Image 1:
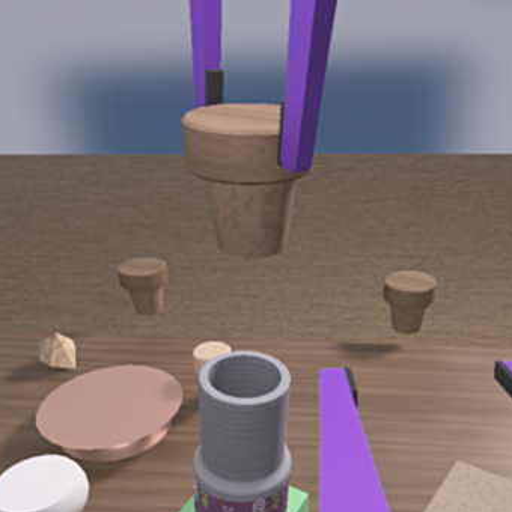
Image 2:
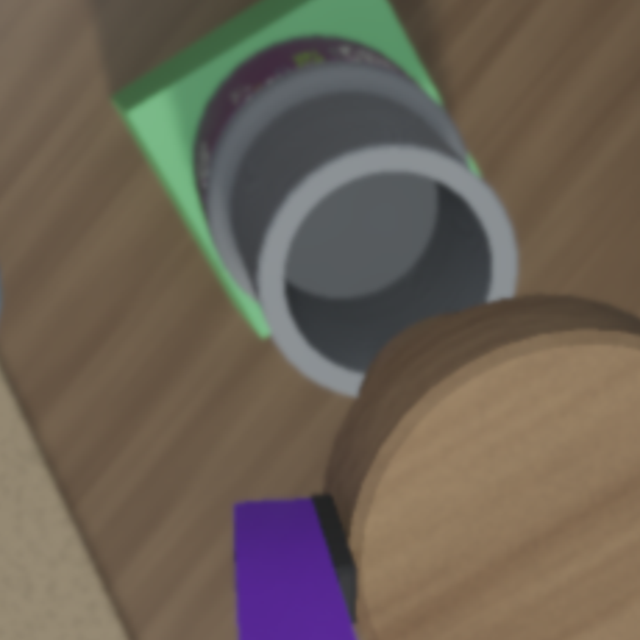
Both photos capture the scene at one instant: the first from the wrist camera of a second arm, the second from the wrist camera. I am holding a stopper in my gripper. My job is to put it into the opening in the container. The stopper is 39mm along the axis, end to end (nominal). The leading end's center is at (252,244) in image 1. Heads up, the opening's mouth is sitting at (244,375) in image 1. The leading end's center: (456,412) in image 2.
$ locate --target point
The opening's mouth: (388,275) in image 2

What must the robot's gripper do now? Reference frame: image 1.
Swing the stopper's back end 3 degrees to the right, pivoting on its leading end. Move the stopper 1.1 mm to the left and 1.7 mm away from the viewer. Then guide it straight in.
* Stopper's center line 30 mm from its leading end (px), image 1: (249,149)
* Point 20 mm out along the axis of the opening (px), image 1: (246,330)
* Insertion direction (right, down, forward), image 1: [-0.08, 0.81, 0.58]
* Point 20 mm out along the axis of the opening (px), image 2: (416,318)
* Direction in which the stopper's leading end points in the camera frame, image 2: [-0.10, -0.34, 0.93]
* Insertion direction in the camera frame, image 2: [-0.05, -0.38, 0.92]
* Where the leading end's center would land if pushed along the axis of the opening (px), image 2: (373,276)
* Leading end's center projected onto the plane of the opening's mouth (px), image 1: (247,378)
